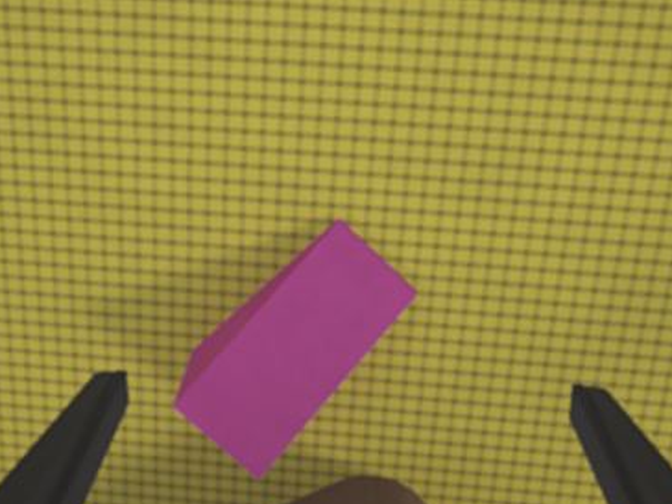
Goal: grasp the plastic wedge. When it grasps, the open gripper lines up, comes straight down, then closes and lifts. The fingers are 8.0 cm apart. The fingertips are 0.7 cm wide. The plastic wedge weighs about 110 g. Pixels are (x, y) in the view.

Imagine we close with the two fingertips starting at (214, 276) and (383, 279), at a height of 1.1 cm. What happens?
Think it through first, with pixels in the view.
Way in: clear.
The fingers overlap it by 0.6 cm from their tips.
They meet a corner or a slope.
That's too steep for friction to hold.
Answer: It slips out of the fingers as they lift.
